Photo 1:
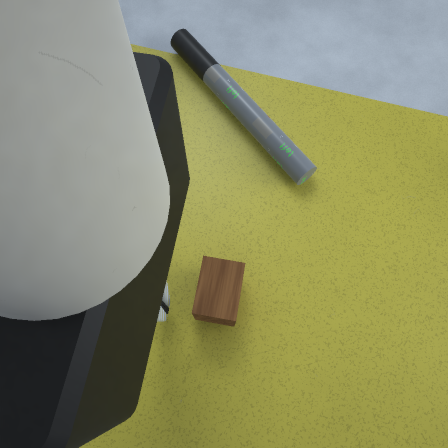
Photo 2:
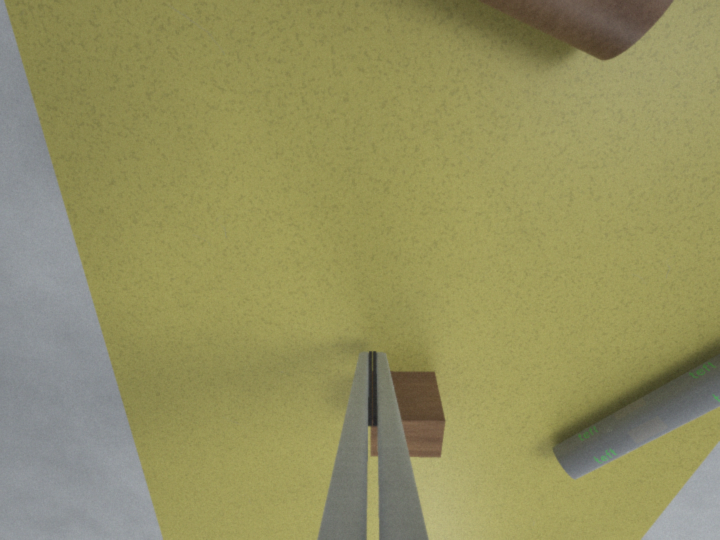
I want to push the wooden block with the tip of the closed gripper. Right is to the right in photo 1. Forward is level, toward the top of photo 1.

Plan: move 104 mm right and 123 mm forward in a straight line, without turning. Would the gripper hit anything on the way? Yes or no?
Yes
